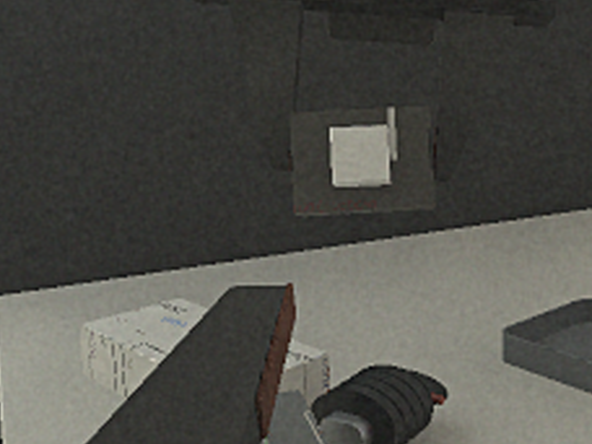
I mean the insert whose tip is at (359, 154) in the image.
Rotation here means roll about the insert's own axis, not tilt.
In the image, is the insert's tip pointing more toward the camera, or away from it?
toward

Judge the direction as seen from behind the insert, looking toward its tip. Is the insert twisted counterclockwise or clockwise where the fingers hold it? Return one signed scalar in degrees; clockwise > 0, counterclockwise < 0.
6.7

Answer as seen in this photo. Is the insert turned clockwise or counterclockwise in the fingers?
counterclockwise
